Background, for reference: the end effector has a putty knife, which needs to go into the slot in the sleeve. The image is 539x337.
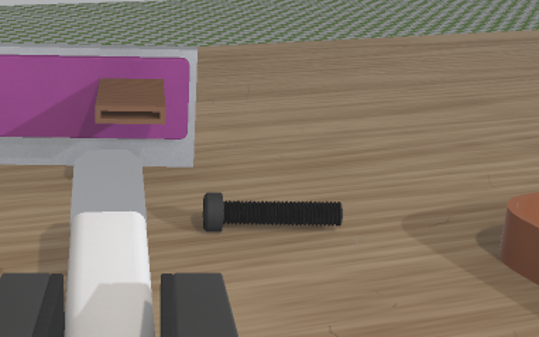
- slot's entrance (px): [130, 115]
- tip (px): [107, 150]
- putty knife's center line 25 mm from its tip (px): [108, 193]
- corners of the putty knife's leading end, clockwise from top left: [88, 150], [126, 149], [126, 151], [88, 152]
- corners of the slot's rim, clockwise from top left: [100, 110], [160, 111], [160, 119], [100, 118]
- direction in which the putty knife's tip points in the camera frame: [-0.06, -0.44, 0.89]
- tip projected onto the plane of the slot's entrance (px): [112, 110]
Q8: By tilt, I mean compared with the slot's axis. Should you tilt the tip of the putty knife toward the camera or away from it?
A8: away
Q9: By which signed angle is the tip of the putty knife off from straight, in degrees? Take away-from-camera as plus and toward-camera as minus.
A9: -6°
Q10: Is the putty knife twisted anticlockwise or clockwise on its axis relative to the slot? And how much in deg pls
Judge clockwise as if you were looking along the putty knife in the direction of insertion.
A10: 1° anticlockwise
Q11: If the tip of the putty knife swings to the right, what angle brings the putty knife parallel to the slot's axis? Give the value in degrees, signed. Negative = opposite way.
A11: 3
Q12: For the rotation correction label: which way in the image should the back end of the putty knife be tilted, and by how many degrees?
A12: Left, 3°
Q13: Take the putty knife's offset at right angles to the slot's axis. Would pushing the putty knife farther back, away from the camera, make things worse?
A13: No
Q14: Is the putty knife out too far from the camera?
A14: No
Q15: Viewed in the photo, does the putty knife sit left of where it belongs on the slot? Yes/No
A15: Yes
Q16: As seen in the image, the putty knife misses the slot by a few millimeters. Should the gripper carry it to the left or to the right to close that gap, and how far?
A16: To the right, 6 mm
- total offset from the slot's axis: 6 mm
